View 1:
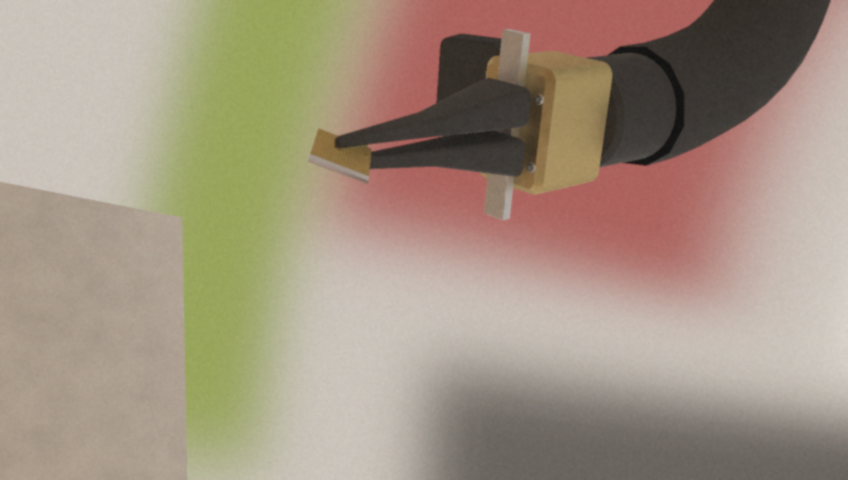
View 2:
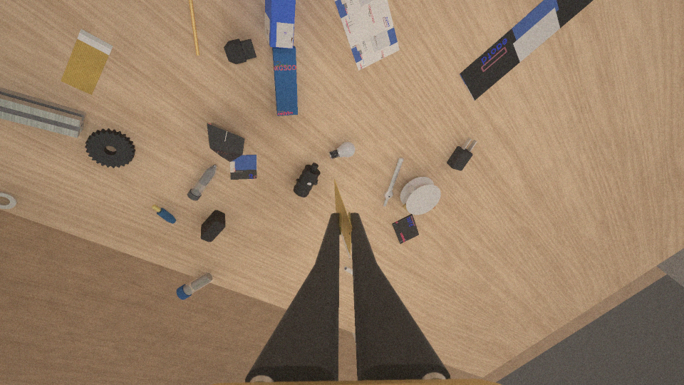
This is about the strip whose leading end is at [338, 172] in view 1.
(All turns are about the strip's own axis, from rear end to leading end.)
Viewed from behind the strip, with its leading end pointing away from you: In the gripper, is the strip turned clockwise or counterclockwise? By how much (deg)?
counterclockwise, 18°

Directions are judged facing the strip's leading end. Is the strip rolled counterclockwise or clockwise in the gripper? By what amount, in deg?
clockwise, 18°
